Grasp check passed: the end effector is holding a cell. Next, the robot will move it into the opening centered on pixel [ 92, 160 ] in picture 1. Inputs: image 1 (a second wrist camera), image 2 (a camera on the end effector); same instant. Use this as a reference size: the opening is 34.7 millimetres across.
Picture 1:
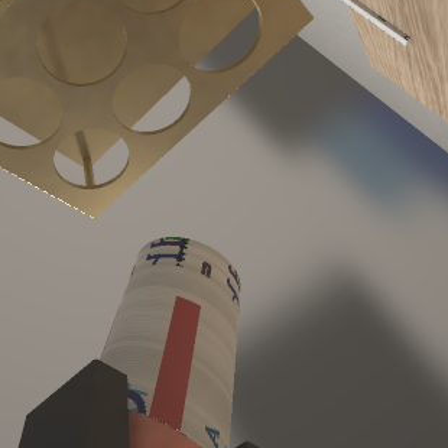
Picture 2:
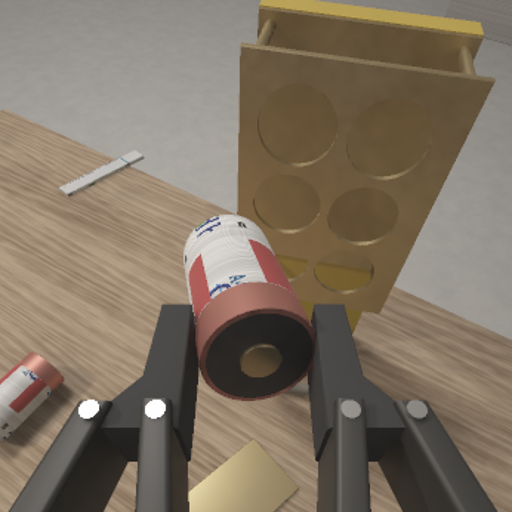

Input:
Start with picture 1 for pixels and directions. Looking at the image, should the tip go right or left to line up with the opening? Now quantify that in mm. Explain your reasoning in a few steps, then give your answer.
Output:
Tip at [186, 275], opening at [92, 160]
Gap along the axis ≈ 65.1 mm
Pushed straight in, it lands at [143, 152]
Its miss has a component of 52.0 px right
Scale that way ≈ 2.19 px/mm
Offset = 52.0 / 2.19 = 23.7 mm
Answer: 23.7 mm left

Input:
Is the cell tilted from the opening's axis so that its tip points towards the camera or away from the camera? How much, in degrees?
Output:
8 deg away

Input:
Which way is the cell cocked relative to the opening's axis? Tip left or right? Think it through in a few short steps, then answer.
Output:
Tip at [186, 275]
30 mm back along its center line: [165, 371]
If it were straight, that would be at [222, 379]
The difference has a component of 52.8 px left
At about 3.95 px/mm, that's 52.8 / 3.95 = 13.4 mm
Its tail end leans asin(13.4 / 30) = 27° that way, so its tip points right
Answer: Right
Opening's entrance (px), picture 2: [297, 128]
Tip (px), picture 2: [226, 256]
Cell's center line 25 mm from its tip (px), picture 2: [237, 290]
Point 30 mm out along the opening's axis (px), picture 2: [286, 168]
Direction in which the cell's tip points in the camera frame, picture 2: [-0.20, -0.64, 0.74]
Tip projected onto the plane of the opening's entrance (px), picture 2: [258, 161]
